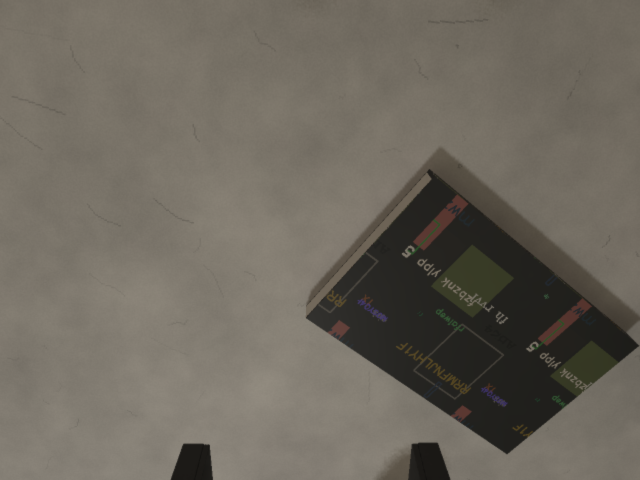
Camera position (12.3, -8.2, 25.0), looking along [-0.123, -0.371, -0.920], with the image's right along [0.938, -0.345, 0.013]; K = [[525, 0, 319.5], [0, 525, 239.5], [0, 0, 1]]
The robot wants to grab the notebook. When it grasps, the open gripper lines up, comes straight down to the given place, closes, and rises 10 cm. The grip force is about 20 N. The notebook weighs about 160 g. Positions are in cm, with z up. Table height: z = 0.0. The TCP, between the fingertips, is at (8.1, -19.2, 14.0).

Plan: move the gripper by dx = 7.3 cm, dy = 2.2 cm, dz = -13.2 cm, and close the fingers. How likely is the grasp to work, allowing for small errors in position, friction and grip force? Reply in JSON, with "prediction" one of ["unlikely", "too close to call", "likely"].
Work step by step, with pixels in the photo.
Open fingertips: (380, 177) and (494, 178)
Their height above the table: 0.7 cm
Way in: clear.
The fingers overlap it by 0.6 cm from their tips.
They meet a corner or a slope.
That's too steep for friction to hold.
Answer: {"prediction": "unlikely"}

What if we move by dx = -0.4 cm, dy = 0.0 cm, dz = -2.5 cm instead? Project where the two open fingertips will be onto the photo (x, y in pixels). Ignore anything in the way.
(214, 411) and (383, 410)

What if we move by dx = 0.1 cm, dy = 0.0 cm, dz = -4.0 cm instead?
(234, 379) and (391, 379)
